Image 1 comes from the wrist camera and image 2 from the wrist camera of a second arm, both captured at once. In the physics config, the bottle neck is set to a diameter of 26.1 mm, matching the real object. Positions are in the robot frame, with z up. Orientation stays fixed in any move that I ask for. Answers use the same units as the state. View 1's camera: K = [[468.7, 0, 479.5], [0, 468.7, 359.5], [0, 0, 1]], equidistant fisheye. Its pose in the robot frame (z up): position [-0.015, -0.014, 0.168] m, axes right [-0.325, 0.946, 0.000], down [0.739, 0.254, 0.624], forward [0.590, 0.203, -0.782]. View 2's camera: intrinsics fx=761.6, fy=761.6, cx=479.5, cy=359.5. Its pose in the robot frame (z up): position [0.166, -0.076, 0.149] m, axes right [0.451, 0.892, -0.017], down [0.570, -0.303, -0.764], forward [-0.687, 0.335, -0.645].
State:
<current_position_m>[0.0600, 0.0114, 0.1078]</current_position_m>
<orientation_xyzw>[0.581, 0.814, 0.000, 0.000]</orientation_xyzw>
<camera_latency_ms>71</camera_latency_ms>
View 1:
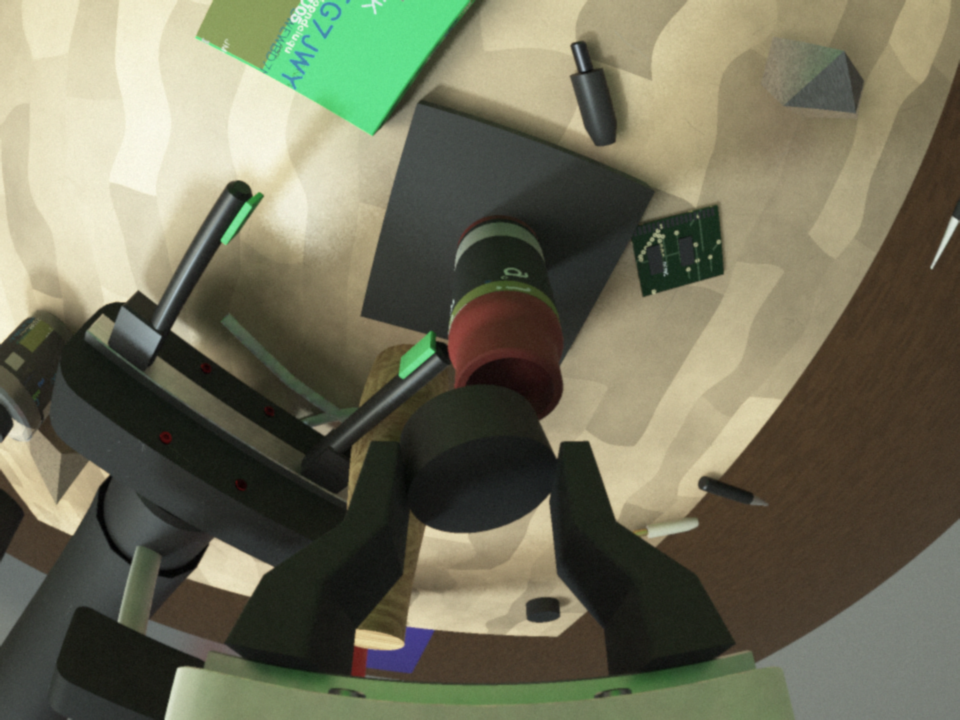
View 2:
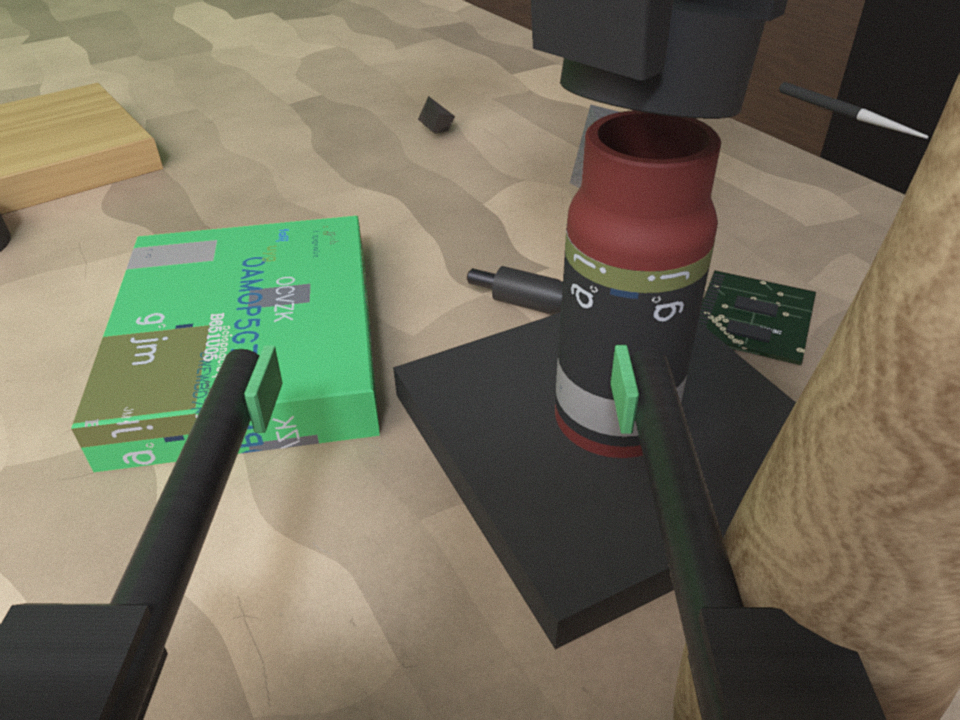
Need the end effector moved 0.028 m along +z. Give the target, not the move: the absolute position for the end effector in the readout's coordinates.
[0.0600, 0.0114, 0.1358]
